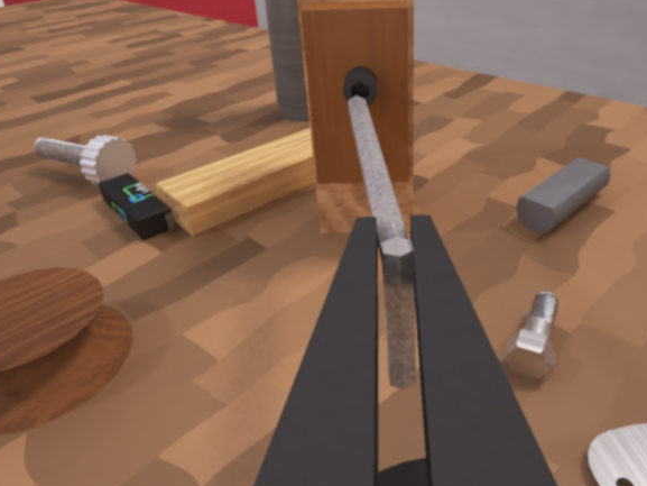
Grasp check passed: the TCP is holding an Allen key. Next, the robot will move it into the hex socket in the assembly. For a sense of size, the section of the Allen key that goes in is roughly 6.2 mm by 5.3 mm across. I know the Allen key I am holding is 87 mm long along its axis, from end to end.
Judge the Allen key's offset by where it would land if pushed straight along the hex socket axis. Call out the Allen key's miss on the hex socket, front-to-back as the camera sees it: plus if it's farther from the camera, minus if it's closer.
+2.6 mm

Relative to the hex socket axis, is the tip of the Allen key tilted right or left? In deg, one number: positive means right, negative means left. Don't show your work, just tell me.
-7

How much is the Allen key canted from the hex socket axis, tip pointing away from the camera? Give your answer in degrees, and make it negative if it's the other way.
2

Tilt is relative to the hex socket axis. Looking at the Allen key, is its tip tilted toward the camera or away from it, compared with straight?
away

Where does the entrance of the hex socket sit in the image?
(360, 91)

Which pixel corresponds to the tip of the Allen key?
(356, 104)

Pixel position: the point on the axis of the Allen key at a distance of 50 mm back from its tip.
(375, 176)

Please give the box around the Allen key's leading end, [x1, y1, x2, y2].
[347, 95, 365, 113]

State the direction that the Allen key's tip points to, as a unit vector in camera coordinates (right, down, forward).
[-0.13, -0.48, 0.87]

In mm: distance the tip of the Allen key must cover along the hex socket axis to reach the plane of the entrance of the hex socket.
5.1 mm

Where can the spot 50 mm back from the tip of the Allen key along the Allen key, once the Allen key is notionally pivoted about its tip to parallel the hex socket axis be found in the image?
(348, 180)

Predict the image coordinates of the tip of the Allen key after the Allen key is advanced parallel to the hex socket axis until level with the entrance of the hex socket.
(357, 98)

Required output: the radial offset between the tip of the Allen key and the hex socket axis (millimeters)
2.7 mm
